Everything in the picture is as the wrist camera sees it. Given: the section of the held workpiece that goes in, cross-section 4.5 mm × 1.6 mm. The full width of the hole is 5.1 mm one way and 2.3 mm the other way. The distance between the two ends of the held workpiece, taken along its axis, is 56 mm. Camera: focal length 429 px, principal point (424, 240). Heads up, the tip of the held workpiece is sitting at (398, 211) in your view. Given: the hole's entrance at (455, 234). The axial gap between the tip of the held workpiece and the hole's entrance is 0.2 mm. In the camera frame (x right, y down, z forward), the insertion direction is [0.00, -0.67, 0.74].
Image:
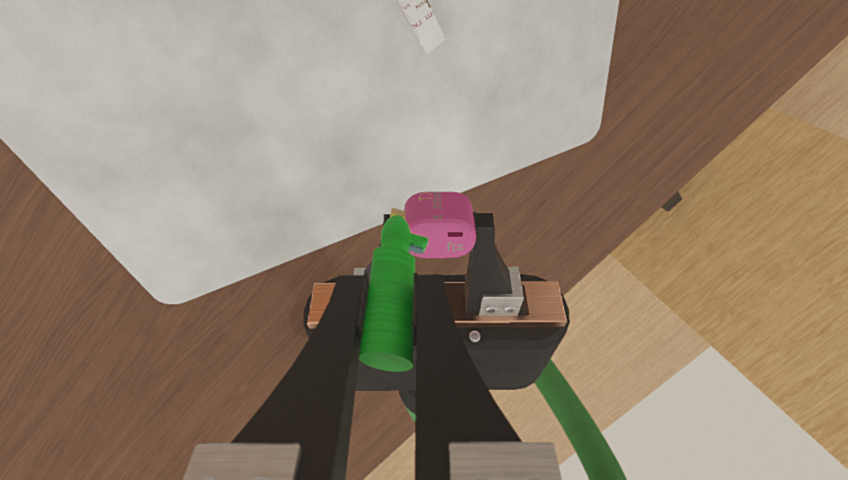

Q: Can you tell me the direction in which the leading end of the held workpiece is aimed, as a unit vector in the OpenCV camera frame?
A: [0.00, -0.62, 0.78]
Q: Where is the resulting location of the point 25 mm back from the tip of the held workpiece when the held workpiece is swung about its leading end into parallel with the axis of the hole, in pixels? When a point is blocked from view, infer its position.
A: (394, 268)
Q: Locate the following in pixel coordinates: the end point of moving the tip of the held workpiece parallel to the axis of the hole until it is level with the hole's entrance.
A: (398, 210)
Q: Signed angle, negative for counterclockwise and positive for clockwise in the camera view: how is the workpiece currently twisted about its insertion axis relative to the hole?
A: 19°
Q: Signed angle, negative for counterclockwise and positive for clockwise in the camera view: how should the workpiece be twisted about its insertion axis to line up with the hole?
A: -19°
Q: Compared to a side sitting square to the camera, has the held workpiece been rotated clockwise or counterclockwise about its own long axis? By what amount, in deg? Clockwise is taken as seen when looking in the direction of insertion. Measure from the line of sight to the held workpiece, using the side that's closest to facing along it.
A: 13° clockwise
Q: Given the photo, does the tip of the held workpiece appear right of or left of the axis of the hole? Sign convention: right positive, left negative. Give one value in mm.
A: -18
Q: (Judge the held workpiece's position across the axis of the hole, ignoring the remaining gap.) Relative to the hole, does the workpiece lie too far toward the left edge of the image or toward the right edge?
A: It lies too far toward the left edge.
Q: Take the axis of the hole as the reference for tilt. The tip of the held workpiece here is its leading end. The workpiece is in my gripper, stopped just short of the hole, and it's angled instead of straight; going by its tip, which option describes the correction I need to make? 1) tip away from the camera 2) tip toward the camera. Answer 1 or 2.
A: 2
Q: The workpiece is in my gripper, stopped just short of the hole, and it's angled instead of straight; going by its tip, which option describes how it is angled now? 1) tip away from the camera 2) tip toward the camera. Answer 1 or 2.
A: 1
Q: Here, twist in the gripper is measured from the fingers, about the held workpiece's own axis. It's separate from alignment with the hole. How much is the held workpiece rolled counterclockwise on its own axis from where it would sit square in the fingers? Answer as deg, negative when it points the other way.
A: -19
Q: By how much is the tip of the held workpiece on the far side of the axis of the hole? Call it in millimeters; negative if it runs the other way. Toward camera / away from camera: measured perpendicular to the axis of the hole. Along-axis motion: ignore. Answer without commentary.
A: -10
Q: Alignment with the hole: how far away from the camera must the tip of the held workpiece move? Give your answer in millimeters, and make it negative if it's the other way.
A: 10
